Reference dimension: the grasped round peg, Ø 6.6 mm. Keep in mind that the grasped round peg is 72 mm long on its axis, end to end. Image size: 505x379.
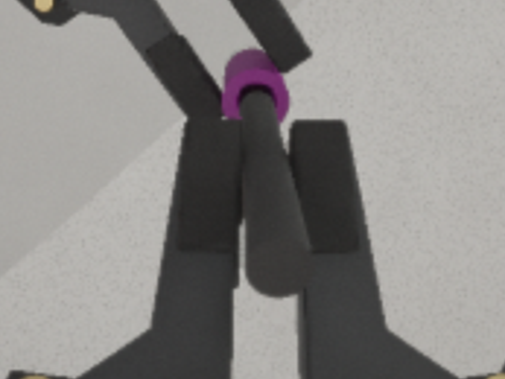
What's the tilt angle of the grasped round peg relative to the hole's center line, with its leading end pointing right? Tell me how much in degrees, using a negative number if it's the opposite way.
0

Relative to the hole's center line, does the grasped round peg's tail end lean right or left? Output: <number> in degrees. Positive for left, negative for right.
0

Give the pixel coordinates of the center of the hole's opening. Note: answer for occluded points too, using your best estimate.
(256, 102)

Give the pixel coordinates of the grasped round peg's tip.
(257, 108)

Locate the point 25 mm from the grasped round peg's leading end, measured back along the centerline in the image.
(261, 142)

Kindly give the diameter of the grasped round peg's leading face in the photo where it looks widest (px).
35

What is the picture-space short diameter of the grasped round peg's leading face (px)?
33

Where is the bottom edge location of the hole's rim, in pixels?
(256, 120)

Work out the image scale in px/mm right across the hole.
5.0

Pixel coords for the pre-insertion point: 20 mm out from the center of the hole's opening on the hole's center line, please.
(259, 125)

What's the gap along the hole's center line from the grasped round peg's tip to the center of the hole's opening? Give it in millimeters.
Unclear from nearly end-on: about 0 to 12 mm. A side view would settle it.

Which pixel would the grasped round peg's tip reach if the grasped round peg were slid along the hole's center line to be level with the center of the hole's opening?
(256, 101)

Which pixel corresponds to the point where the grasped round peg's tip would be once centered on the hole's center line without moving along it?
(256, 108)
